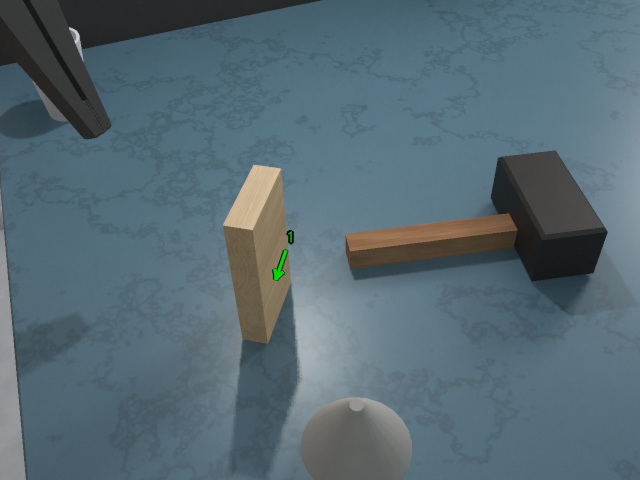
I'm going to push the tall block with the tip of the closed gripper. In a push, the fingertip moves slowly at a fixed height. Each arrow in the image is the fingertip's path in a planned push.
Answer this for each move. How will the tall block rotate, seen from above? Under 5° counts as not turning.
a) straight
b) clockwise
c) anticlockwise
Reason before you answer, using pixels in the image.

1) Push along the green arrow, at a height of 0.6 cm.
Center of mass: (261, 257)
Path: (285, 251) to (276, 278)
The line of the push goes through the center of mass.
That leaves almost no lever to turn it.
Answer: a
